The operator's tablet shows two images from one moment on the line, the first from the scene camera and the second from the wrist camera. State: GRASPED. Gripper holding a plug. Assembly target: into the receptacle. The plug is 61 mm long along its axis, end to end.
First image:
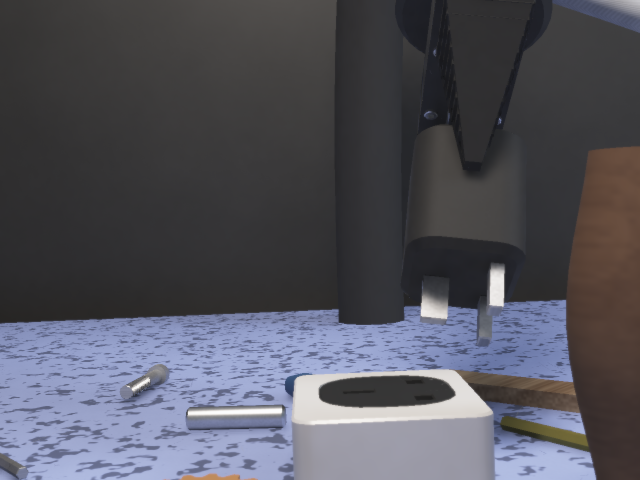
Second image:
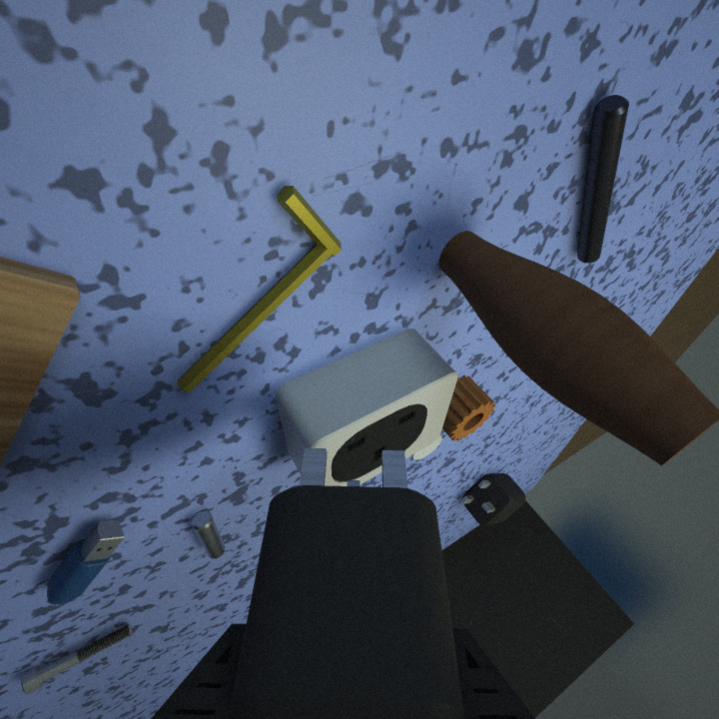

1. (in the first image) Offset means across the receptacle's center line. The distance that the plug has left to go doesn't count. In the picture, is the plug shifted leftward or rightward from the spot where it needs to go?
It's shifted rightward.

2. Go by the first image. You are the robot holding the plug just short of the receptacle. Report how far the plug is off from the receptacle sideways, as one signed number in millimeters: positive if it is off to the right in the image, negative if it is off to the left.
+22 mm

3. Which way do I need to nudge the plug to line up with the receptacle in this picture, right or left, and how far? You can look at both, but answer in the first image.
Left, 22 mm

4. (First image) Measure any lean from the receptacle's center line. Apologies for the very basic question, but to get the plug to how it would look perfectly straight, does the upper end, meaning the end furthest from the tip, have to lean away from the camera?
No

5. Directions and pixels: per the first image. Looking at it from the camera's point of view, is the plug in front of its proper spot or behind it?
behind

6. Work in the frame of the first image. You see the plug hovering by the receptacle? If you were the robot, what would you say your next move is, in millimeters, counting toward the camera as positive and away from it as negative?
+24 mm

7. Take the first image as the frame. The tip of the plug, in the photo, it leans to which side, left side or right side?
left

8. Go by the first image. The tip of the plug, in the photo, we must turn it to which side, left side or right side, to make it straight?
right
